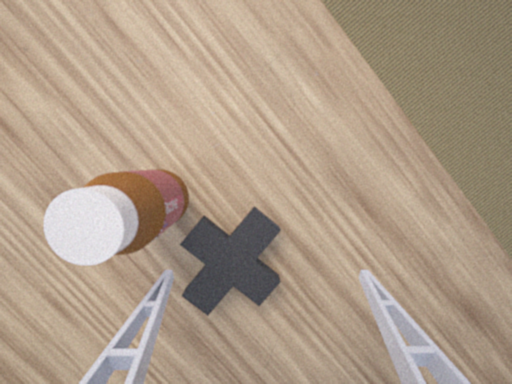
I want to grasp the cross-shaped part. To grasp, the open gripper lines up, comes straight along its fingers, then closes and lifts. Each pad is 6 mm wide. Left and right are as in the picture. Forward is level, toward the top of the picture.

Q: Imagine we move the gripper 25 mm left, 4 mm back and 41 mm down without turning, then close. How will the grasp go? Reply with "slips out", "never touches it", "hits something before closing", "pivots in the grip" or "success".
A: success
